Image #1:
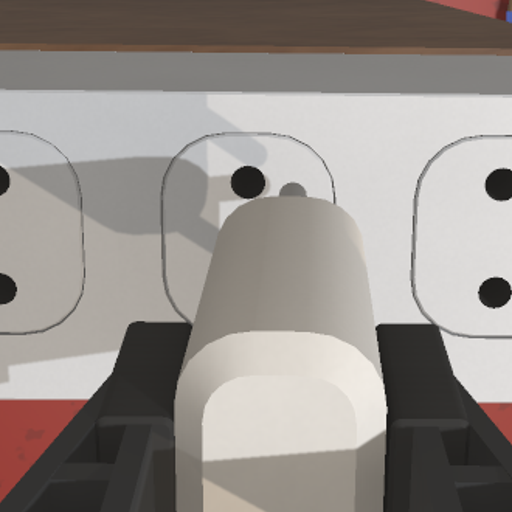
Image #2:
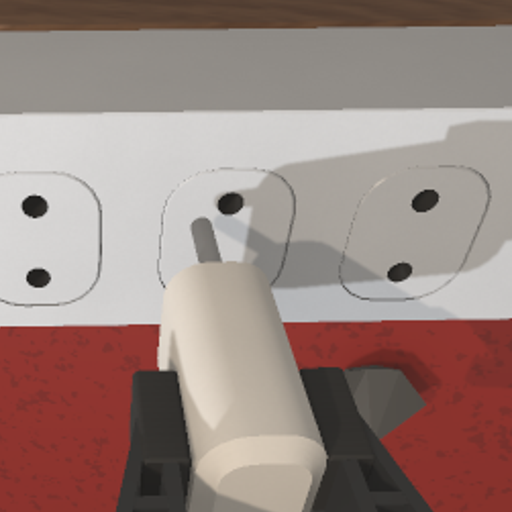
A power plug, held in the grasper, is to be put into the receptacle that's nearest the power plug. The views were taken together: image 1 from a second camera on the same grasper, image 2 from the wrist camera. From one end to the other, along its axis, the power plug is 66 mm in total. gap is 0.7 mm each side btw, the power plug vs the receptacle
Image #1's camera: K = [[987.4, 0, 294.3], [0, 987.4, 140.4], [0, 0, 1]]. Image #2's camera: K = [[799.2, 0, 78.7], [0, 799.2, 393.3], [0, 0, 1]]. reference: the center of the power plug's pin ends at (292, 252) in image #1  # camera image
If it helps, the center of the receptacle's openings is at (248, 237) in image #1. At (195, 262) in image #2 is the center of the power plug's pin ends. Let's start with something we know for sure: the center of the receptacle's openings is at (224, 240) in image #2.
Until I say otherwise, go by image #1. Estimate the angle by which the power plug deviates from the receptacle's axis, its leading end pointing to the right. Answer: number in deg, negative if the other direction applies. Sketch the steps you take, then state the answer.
Leading end at (292, 252)
50 mm back along its center line: (283, 413)
If it were straight, that would be at (294, 413)
The difference has a component of 10.7 px to the left
At about 9.12 px/mm, that's 10.7 / 9.12 = 1.2 mm
Its tail end leans asin(1.2 / 50) = 1° that way, so its leading end points to the right
Final answer: +1
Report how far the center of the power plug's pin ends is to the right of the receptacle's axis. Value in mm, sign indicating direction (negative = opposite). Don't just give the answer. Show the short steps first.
Leading end at (292, 252), receptacle at (248, 237)
Gap along the axis ≈ 7.2 mm
Pushed straight in, it lands at (292, 236)
Its miss has a component of 43.9 px to the right
Scale that way ≈ 6.03 px/mm
Offset = 43.9 / 6.03 = 7.3 mm
Final answer: +7.3
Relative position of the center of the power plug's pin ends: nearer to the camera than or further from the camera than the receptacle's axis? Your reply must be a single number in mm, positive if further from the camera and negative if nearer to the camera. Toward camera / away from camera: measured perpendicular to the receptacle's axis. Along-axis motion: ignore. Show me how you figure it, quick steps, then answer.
Image #1: leading end at (292, 252), receptacle at (248, 237)
Image #2: leading end at (195, 262), receptacle at (224, 240)
Let g be the gap along the axis, d the offset away from image #1's camera, and s the offset to the right in image #1
s ≈ 7.3 mm
In image #1 it looks 1.5 mm out along the axis: 0.34 g + 0.94 d - 0.06 s = 1.5
In image #2 it looks 2.6 mm out along the axis: 0.6 g - 0.75 d - 0.29 s = 2.6
Solving: g = 7.2 mm, d = -0.5 mm
Final answer: -0.5
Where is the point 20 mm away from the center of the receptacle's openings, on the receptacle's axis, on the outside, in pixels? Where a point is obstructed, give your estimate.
(242, 284)
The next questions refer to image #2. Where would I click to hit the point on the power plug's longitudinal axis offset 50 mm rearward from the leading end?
(238, 438)
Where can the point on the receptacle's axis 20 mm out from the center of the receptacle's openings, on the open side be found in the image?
(239, 298)
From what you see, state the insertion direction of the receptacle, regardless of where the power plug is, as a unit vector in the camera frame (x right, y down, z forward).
[-0.02, -0.72, 0.69]
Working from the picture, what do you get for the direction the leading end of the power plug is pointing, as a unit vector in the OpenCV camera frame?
[-0.04, -0.72, 0.69]
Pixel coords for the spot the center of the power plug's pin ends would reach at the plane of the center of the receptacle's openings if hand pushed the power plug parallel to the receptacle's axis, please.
(191, 242)
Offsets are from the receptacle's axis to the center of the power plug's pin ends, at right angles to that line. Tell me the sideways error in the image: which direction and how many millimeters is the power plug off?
Left, 7.0 mm
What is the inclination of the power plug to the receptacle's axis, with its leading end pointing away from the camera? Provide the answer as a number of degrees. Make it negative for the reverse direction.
0
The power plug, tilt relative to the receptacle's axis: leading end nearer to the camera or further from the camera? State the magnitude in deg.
0°
